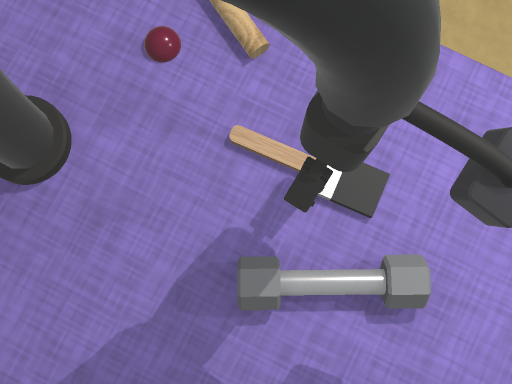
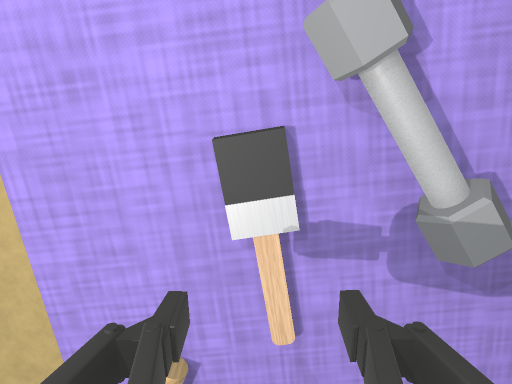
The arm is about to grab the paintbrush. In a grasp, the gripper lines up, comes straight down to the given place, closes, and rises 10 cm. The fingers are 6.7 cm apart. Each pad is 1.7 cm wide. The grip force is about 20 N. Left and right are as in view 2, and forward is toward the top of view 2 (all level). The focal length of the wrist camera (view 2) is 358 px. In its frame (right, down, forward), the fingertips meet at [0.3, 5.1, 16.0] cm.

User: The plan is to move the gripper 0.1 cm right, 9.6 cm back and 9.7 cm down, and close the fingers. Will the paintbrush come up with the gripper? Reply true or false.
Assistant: true

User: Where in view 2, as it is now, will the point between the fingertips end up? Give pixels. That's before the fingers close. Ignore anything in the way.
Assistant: [263, 337]
